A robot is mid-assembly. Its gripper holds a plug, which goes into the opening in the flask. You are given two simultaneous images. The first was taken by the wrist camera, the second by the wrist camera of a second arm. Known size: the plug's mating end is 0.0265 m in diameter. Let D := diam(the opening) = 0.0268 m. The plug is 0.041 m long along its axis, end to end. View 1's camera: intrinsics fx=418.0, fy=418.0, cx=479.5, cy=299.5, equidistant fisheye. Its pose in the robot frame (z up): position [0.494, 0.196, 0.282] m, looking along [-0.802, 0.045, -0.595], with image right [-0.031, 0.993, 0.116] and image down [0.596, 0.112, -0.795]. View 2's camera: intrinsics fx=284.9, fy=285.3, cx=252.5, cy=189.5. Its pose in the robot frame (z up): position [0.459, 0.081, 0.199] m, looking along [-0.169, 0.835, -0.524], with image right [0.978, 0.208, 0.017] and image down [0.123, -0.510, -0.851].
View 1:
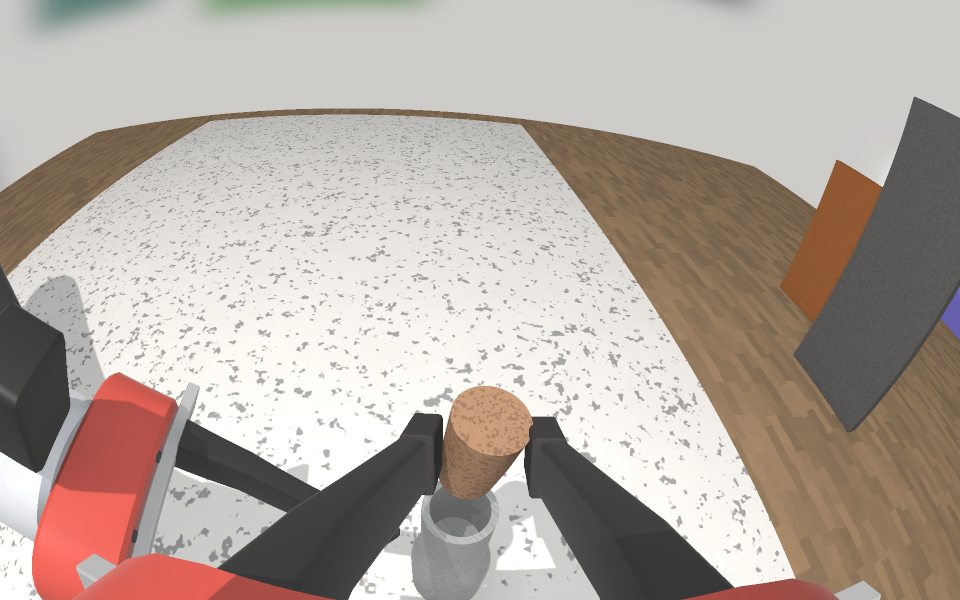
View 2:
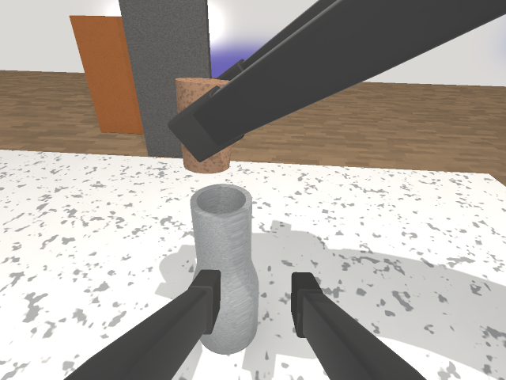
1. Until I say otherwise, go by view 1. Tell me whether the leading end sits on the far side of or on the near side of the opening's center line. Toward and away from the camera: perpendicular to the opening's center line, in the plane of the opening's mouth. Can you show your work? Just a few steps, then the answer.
View 1: leading end at (466, 473), opening at (460, 508)
View 2: leading end at (206, 165), opening at (221, 199)
Let g be the gap along the axis, d the offset away from view 1's camera, and s the offset to the right in view 1
s ≈ -0.4 mm
In view 1 it looks 14.7 mm out along the axis: 0.42 g + 0.91 d = 14.7
In view 2 it looks 17.9 mm out along the axis: 0.83 g + 0.24 d + 0.5 s = 17.9
Solving: g = 19.8 mm, d = 7.0 mm
Final answer: far side

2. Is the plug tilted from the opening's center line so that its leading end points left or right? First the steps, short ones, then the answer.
Leading end at (466, 473)
30 mm back along its center line: (484, 435)
If it were straight, that would be at (474, 432)
The difference has a component of 10.7 px right
At about 2.89 px/mm, that's 10.7 / 2.89 = 3.7 mm
Its tail end leans asin(3.7 / 30) = 7° that way, so its leading end points left
Final answer: left

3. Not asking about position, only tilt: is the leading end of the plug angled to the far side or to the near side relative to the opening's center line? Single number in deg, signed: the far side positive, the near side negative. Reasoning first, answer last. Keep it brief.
If it were straight, the plug would be seen about 30° from end-on
It's seen about 29° from end-on
Its tail end leans 30 - 29 = 1° to the near side, so its leading end points to the far side
Final answer: 1
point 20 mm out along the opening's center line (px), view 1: (464, 488)
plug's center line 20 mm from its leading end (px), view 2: (207, 126)
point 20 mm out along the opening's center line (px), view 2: (219, 166)
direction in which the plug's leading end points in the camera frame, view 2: [-0.07, 0.90, 0.42]
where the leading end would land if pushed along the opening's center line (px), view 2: (209, 197)
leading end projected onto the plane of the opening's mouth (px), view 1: (462, 494)

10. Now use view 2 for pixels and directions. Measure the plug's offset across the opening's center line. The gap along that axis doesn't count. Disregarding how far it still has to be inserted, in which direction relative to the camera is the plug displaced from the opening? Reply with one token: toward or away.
away

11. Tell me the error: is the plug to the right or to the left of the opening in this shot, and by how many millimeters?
To the left, 6.5 millimeters

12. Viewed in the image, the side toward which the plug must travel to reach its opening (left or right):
Right
